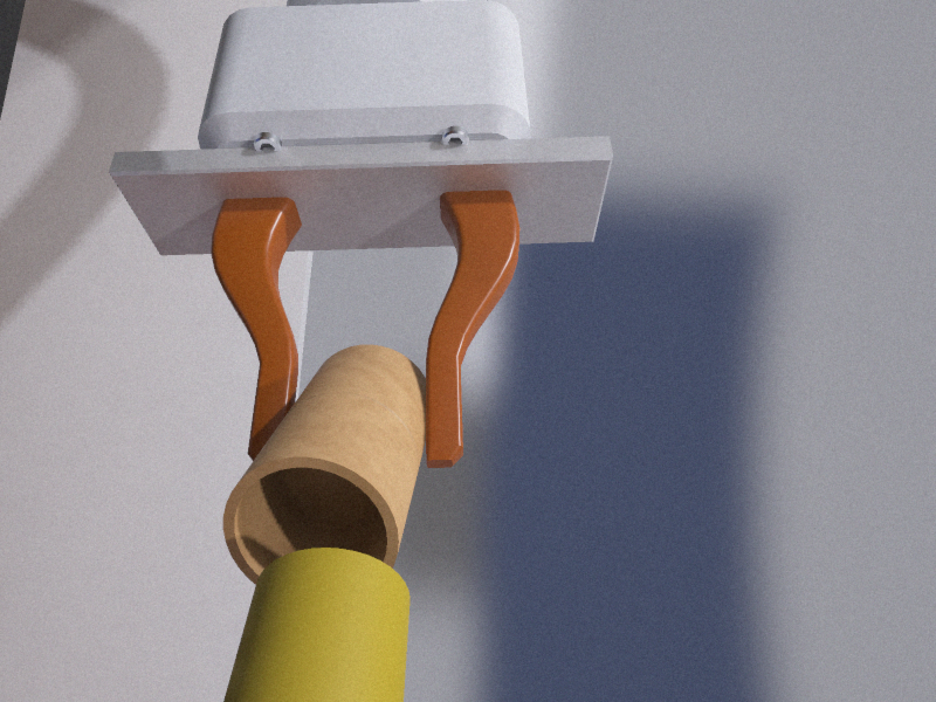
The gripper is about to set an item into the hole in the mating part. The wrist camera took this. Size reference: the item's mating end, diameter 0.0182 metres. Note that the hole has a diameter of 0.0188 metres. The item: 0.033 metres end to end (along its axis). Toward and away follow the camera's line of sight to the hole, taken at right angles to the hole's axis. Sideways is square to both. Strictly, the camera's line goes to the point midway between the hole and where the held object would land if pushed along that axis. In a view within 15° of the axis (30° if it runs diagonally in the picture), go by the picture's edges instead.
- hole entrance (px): [310, 535]
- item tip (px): [333, 597]
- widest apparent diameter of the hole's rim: 155 px
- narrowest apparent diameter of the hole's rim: 127 px
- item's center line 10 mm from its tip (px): [319, 678]
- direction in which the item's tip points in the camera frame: [0.00, -0.59, 0.81]
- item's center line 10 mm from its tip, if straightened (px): [310, 661]
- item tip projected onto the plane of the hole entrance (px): [341, 575]

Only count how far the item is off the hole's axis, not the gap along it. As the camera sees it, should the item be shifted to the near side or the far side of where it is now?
the near side

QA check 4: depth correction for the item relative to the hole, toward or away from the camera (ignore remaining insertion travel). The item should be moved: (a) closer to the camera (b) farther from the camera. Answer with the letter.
a

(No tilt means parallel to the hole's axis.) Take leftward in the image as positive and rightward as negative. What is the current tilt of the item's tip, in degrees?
9°

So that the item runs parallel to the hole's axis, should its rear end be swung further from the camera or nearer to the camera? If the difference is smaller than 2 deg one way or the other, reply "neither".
nearer
